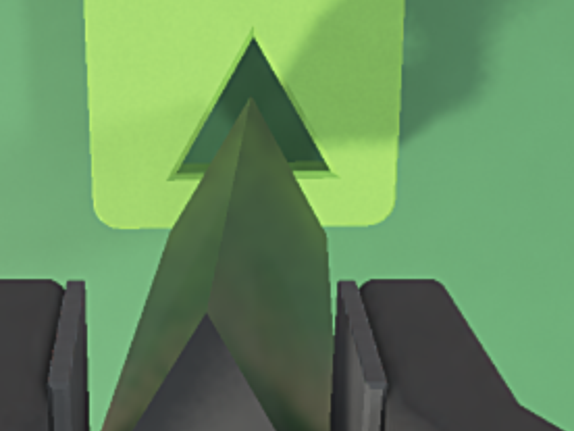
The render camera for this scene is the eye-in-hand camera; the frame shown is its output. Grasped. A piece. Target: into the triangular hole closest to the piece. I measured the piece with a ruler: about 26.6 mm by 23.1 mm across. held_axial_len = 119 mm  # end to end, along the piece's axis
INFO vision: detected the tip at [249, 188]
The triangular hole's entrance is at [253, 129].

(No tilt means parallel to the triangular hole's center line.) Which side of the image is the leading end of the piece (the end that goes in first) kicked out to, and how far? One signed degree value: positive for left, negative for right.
-3°
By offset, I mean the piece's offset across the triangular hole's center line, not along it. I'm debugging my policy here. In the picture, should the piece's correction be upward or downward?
Upward
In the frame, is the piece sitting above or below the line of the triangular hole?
Below
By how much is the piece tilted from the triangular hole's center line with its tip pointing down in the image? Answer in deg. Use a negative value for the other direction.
+3
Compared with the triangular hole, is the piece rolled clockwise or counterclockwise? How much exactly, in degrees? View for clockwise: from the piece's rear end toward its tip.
1° clockwise
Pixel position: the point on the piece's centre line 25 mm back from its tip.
[243, 224]
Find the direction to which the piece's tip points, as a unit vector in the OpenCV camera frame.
[0.08, -0.36, 0.93]
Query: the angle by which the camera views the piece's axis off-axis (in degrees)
13
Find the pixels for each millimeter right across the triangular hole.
5.7
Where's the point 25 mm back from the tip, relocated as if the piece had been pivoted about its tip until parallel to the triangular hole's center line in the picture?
[253, 233]
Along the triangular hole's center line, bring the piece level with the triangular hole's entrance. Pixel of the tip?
[246, 162]
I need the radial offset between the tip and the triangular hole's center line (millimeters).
6.1
